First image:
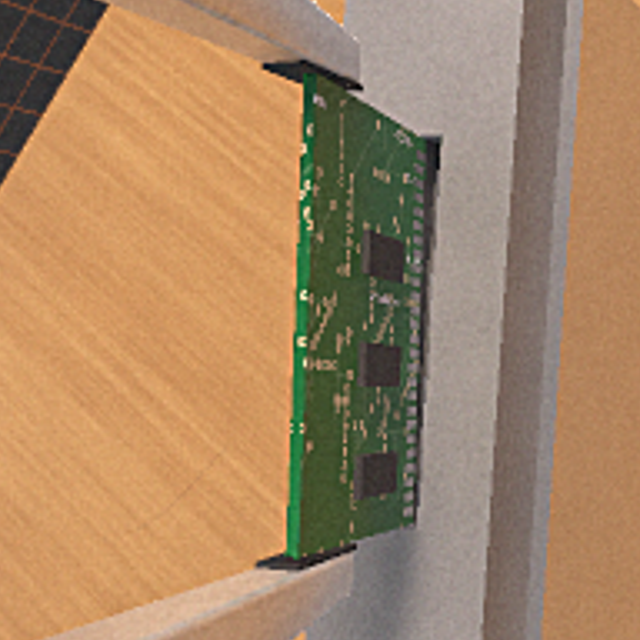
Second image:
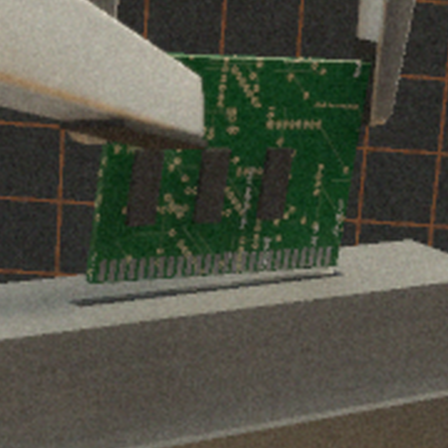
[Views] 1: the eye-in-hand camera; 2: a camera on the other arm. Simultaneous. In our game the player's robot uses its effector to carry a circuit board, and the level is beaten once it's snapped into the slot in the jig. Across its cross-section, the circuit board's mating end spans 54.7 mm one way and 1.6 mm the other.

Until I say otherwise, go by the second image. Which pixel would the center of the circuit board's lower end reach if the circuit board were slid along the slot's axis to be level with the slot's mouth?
[217, 287]

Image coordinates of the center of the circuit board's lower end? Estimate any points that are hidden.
[218, 273]

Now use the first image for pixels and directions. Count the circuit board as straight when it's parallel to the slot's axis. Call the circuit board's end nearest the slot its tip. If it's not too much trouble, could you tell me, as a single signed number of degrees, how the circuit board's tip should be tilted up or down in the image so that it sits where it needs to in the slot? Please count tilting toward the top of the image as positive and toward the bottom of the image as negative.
+3°

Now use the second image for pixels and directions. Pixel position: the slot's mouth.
[214, 287]

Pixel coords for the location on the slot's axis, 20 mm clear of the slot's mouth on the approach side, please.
[222, 175]

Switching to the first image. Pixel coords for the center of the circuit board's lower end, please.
[414, 330]

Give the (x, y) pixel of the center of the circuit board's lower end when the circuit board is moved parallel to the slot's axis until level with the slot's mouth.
[421, 330]

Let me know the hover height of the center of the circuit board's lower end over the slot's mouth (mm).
2.6 mm

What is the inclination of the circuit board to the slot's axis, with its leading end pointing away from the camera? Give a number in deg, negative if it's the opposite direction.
3

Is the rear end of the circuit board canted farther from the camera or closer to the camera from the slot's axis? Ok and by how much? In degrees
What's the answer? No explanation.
closer, 3°

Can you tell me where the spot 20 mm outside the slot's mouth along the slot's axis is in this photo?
[358, 332]

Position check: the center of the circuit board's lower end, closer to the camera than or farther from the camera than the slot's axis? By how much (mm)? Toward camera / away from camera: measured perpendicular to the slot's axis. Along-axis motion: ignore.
closer, 0.5 mm

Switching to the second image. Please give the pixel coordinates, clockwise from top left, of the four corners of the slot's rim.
[70, 301], [333, 270], [343, 274], [79, 306]

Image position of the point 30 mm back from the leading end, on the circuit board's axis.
[243, 105]

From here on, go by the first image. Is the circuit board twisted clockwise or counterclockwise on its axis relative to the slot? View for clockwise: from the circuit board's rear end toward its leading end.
counterclockwise

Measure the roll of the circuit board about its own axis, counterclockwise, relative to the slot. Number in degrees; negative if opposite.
3

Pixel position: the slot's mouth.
[418, 331]
